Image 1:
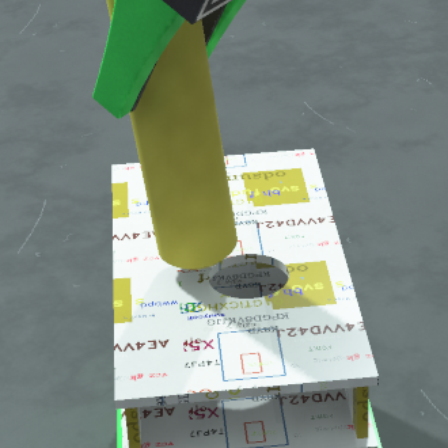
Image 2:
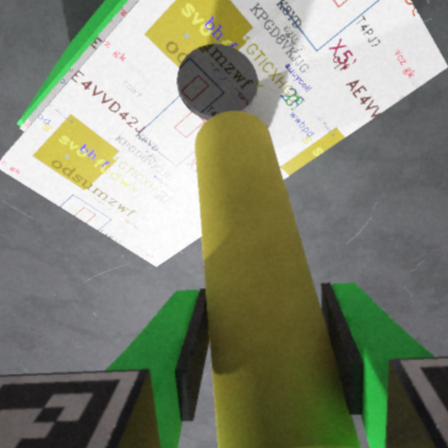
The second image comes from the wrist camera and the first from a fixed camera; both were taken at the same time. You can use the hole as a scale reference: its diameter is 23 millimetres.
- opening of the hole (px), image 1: [248, 275]
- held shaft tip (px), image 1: [198, 249]
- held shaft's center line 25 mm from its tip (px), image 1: [185, 176]
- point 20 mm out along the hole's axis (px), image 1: [245, 214]
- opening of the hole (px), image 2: [217, 85]
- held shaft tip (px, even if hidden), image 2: [232, 142]
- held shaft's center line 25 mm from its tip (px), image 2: [242, 198]
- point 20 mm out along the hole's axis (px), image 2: [214, 123]
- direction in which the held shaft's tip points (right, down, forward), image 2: [-0.14, -0.73, 0.67]
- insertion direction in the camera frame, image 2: [-0.02, -0.72, 0.69]
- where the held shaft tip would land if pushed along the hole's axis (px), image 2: [232, 131]
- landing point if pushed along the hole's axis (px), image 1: [199, 267]
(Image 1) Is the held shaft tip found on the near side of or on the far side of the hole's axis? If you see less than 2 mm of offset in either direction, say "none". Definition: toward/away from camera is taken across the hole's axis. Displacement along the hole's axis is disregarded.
far side
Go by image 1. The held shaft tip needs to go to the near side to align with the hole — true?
yes
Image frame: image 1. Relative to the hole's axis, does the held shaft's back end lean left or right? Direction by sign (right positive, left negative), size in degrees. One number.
-5
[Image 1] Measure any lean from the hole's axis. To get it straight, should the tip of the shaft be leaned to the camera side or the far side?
Lean it 5° to the camera side.
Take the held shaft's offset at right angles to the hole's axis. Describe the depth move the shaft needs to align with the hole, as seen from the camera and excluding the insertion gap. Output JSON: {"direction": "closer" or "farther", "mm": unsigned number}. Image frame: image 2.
{"direction": "closer", "mm": 14.1}
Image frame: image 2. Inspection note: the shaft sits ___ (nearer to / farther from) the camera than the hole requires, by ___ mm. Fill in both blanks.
Farther from, 14.1 mm
